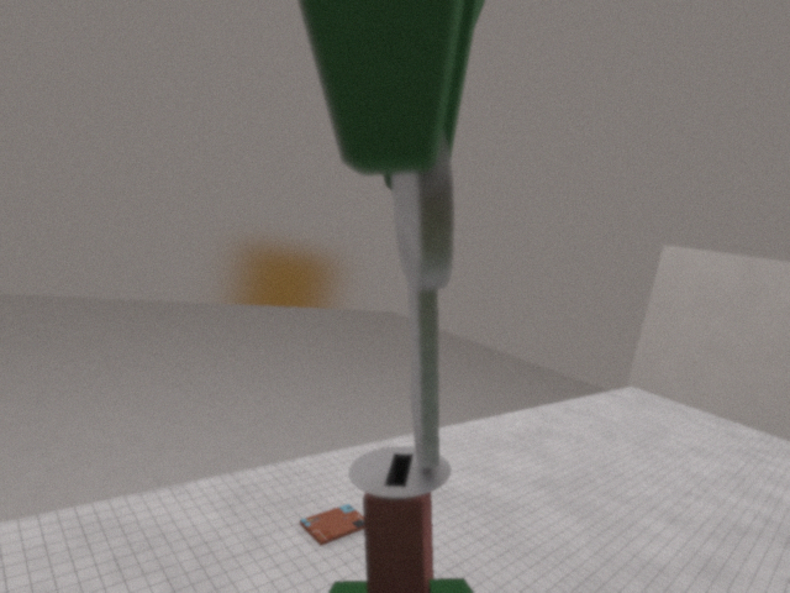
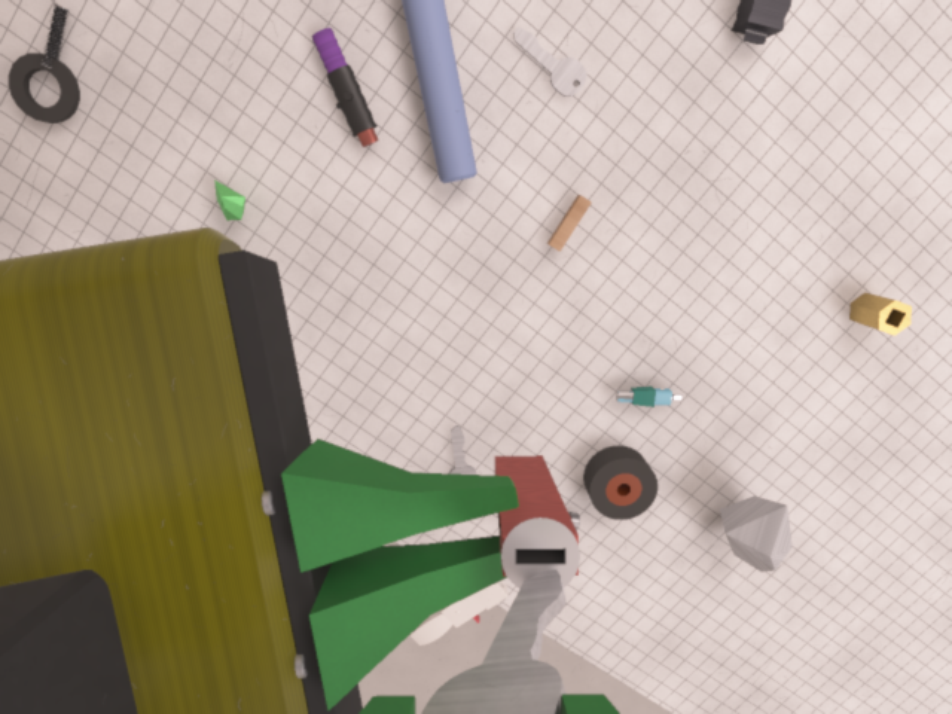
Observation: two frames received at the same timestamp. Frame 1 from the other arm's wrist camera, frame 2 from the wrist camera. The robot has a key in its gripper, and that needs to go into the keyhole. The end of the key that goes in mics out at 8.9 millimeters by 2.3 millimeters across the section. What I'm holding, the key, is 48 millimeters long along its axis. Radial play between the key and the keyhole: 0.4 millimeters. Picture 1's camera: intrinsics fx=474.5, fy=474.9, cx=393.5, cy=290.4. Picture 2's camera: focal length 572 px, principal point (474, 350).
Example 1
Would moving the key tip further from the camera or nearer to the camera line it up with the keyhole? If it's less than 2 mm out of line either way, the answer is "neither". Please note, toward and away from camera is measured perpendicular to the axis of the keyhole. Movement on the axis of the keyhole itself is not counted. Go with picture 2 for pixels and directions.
nearer
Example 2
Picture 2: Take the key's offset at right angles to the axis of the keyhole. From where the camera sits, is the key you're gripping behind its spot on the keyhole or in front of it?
Behind
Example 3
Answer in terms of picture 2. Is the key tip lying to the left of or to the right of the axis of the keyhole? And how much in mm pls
right, 1.0 mm
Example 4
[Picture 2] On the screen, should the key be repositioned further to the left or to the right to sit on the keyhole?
It should be repositioned further to the left.
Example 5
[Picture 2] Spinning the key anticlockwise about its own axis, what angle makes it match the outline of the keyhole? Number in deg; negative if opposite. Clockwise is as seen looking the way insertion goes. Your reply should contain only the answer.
-16
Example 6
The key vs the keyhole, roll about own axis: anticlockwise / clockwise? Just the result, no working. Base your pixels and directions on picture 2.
anticlockwise
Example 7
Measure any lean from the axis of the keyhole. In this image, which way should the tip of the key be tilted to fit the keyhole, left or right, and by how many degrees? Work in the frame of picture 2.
Left, 18 degrees
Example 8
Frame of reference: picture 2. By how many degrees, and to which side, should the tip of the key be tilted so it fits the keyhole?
18° to the left
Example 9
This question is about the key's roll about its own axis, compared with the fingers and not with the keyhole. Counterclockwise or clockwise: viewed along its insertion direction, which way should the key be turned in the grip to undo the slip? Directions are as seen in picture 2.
It should be turned clockwise in the grip.
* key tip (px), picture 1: (425, 460)
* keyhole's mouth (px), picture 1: (399, 469)
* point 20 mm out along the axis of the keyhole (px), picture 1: (394, 334)
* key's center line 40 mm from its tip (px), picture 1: (417, 191)
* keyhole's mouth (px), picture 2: (540, 556)
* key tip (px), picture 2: (551, 576)
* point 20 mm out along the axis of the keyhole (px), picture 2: (554, 609)
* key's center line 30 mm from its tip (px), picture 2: (509, 675)
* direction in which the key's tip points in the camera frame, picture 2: [0.32, -0.09, 0.94]
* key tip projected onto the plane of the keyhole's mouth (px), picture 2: (550, 574)
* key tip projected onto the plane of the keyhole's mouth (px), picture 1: (425, 464)
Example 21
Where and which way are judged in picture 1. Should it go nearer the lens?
Yes
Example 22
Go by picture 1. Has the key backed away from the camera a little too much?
Yes
